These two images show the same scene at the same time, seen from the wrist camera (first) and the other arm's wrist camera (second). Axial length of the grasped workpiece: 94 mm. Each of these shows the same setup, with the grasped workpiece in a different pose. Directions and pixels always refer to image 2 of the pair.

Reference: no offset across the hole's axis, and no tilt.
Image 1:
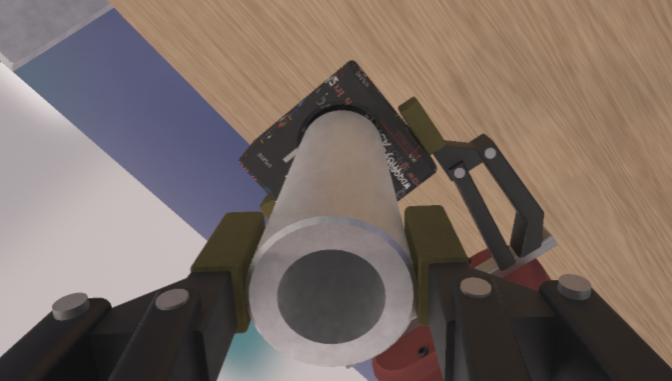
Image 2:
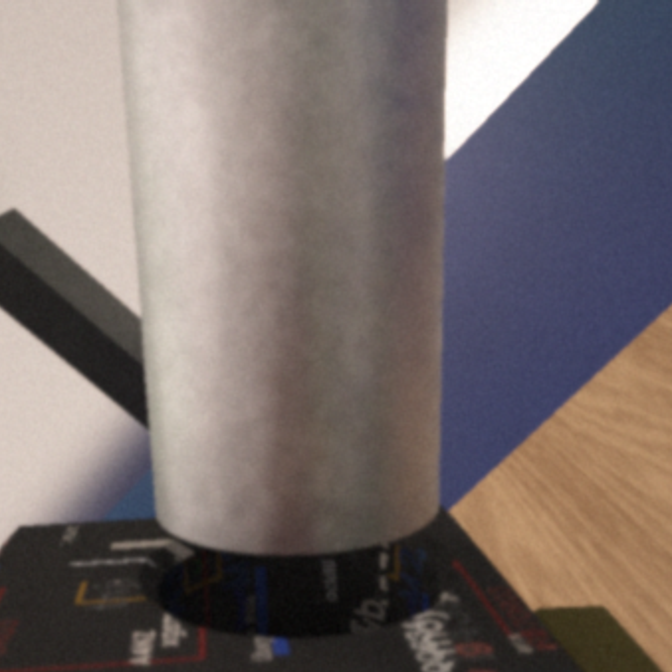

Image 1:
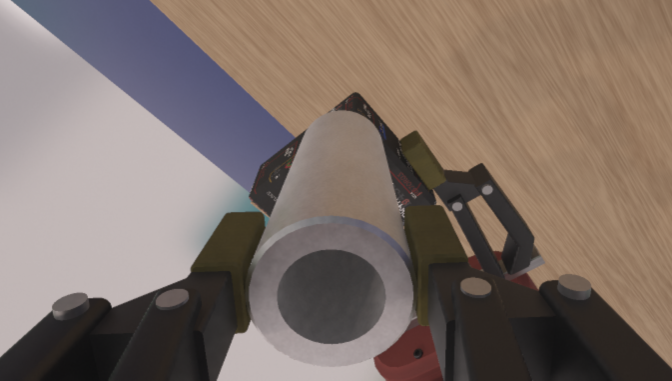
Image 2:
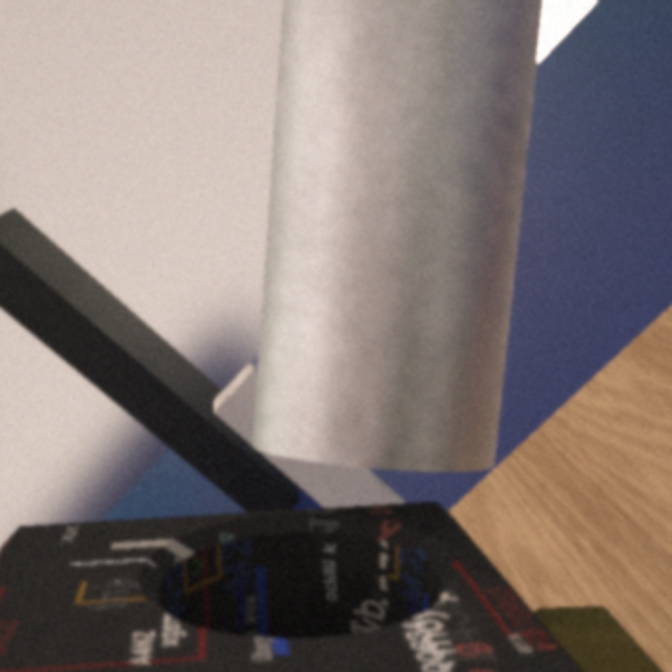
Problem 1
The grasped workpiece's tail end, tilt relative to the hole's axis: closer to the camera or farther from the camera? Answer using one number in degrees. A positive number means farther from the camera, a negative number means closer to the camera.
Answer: 9.0
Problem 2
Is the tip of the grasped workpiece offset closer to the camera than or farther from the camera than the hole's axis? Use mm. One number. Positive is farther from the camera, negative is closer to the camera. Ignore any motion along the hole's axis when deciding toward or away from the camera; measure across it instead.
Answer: 18.4
